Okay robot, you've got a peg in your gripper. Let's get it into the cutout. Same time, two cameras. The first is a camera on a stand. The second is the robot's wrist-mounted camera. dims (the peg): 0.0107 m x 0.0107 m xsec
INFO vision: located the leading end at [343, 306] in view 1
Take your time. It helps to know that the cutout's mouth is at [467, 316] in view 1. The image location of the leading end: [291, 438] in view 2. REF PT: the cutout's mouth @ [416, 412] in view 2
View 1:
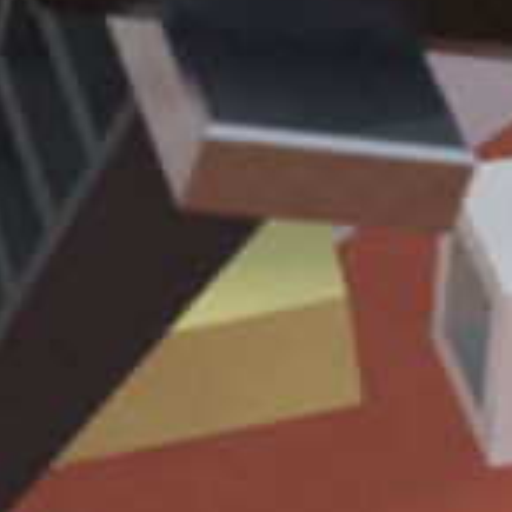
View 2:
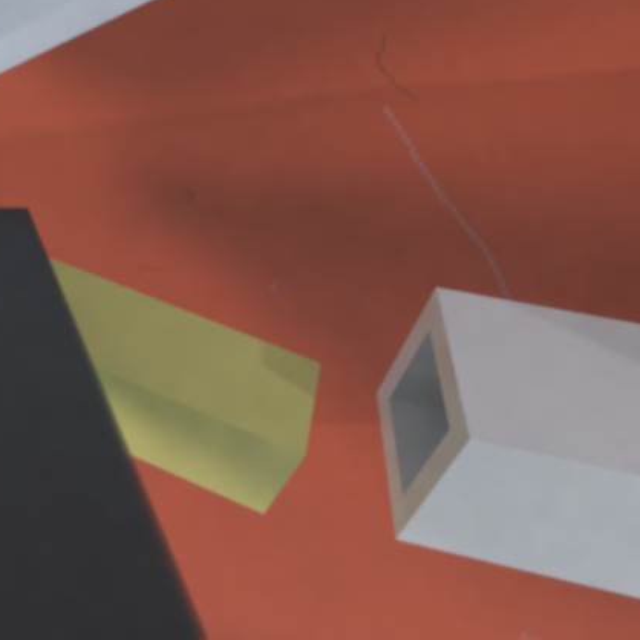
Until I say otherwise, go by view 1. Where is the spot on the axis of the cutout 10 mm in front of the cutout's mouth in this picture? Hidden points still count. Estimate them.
[342, 333]
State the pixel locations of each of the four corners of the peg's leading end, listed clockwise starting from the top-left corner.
[323, 209], [346, 295], [362, 402], [340, 316]
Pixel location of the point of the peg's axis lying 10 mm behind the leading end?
[214, 332]
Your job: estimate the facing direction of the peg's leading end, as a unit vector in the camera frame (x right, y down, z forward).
[0.98, -0.19, -0.10]
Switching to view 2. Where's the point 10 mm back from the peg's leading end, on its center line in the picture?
[188, 395]
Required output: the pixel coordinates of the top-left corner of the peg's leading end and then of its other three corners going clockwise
[320, 363], [305, 455], [263, 513], [281, 424]
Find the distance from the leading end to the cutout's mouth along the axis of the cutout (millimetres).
10.7
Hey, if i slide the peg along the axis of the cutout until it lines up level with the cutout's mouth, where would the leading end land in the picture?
[414, 465]
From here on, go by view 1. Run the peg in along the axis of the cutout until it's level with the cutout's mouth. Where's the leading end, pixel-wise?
[479, 288]
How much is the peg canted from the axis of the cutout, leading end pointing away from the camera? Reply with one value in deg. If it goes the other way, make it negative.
-10
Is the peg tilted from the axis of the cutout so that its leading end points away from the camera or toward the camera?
Toward
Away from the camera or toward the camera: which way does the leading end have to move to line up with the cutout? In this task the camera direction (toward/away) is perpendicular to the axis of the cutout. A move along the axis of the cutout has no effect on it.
Away
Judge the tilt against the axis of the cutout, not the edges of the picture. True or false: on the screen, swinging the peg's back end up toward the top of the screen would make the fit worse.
False
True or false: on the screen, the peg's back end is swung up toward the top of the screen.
False
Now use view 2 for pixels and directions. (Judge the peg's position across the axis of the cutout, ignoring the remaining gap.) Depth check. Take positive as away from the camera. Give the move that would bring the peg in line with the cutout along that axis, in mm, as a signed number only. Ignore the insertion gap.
+1.0
